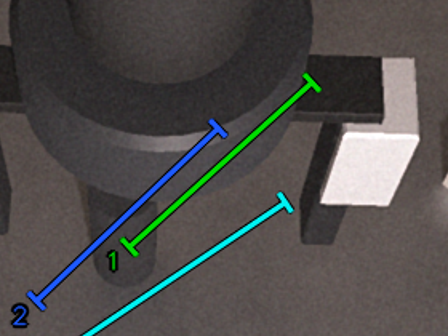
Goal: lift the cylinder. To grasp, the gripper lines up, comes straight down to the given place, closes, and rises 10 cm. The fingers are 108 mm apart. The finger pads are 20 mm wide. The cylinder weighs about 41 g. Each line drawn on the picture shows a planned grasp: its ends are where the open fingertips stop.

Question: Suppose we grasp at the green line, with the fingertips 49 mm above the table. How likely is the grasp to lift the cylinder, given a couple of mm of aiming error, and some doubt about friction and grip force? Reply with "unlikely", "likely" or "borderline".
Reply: unlikely
